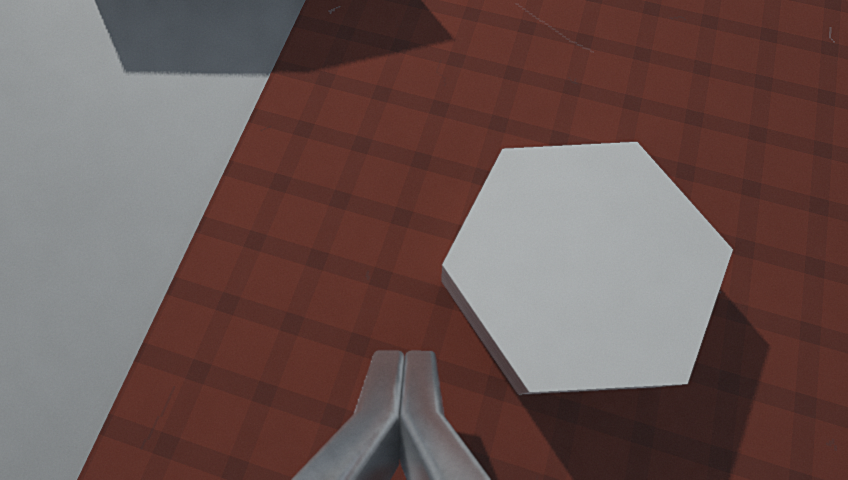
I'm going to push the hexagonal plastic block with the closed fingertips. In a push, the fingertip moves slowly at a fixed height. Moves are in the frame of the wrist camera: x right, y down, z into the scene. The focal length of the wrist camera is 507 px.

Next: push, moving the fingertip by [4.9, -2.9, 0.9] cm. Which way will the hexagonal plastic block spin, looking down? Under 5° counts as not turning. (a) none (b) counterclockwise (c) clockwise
a

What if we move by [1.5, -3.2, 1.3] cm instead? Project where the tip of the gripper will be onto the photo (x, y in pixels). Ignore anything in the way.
[453, 262]
